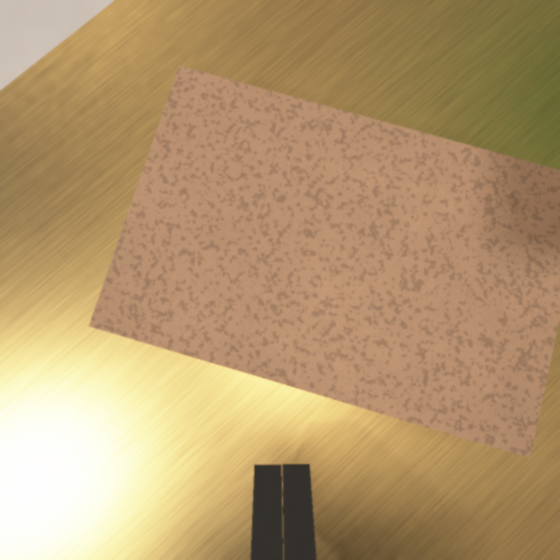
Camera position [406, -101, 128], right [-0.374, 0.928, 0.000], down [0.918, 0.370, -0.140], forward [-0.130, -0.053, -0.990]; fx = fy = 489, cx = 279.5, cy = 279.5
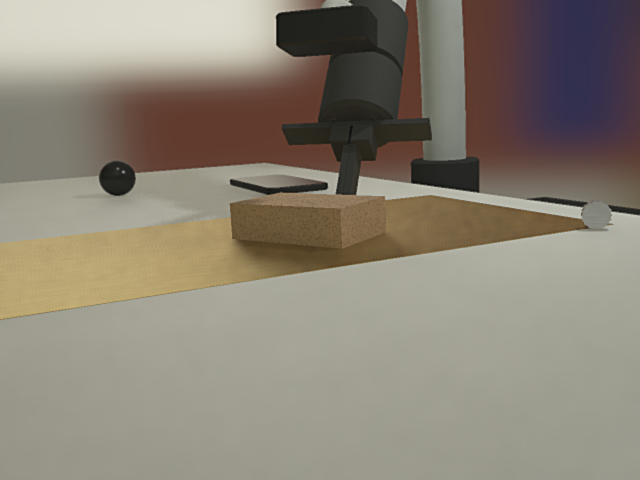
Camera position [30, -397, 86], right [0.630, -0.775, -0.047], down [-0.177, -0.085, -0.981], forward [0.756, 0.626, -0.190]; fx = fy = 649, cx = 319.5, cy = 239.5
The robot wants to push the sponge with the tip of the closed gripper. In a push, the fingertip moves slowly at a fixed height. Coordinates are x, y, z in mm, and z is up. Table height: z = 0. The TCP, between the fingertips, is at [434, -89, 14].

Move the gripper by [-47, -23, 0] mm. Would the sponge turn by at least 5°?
Yes.

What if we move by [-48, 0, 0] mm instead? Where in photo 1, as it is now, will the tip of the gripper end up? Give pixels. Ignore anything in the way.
[358, 290]
